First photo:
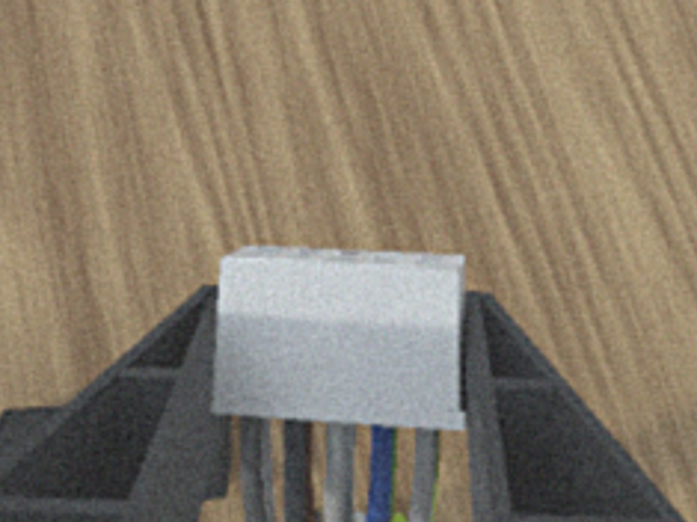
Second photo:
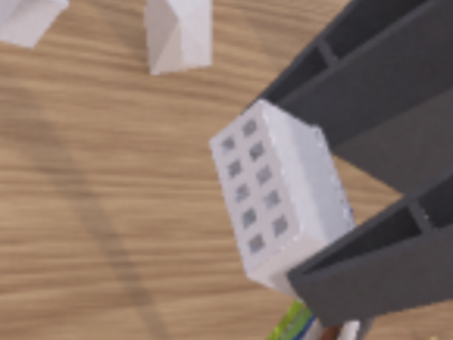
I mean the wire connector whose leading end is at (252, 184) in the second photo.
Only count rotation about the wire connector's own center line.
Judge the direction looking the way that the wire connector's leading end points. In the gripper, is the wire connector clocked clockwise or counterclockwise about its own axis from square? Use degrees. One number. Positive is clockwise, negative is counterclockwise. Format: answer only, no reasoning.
-7
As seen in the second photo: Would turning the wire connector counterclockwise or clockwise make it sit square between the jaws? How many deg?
Counterclockwise, 7°
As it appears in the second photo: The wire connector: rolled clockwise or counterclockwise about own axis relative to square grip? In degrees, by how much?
Clockwise, 7°
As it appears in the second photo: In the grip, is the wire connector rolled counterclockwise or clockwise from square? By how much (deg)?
Clockwise, 7°
